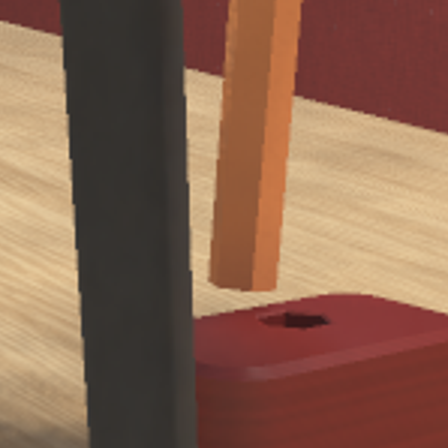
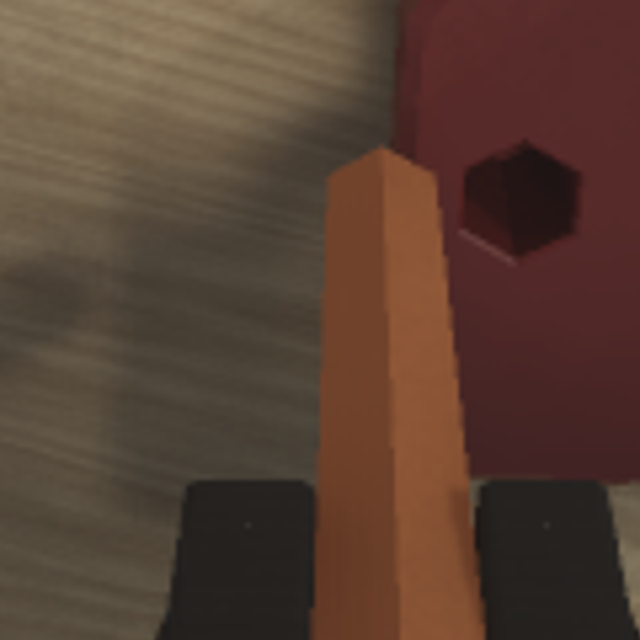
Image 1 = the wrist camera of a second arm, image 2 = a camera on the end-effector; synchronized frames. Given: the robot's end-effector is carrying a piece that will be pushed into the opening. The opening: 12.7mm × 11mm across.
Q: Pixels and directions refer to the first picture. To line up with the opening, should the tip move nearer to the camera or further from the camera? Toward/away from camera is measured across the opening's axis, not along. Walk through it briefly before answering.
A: The first picture: tip at [242, 285], opening at [294, 319]
The second picture: tip at [381, 204], opening at [520, 203]
Let g be the gap along the axis, d the offset away from the first picture's camera, and s the offset to the right in the first picture
s ≈ -8.7 mm
In the first picture it looks 5.2 mm out along the axis: 0.97 g + 0.23 d = 5.2
In the second picture it looks -1.8 mm out along the axis: 0.48 g - 0.72 d - 0.5 s = -1.8
Solving: g = 2.9 mm, d = 10.5 mm
=> nearer
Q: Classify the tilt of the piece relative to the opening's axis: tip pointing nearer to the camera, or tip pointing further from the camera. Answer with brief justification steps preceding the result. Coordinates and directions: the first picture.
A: If it were straight, the piece would be seen about 78° from end-on
It's seen about 81° from end-on
Its tail end leans 81 - 78 = 3° further from the camera, so its tip points nearer to the camera
=> nearer
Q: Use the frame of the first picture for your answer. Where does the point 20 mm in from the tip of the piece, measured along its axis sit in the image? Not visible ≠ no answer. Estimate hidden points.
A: [252, 164]
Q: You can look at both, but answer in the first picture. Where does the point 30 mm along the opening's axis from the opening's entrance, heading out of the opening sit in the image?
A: [298, 131]
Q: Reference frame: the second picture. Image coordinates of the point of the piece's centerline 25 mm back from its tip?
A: [385, 326]
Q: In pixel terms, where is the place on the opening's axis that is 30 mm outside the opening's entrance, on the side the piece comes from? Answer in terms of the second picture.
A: [548, 381]
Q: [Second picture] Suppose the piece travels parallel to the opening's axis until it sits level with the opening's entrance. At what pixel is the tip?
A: [381, 190]
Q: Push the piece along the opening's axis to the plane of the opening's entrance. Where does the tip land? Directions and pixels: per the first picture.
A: [241, 303]
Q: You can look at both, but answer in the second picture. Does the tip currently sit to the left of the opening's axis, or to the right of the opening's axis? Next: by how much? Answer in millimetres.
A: 13.4 mm left
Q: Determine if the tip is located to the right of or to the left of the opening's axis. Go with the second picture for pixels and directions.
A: left
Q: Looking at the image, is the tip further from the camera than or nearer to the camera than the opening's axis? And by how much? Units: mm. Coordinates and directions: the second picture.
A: 2.6 mm nearer
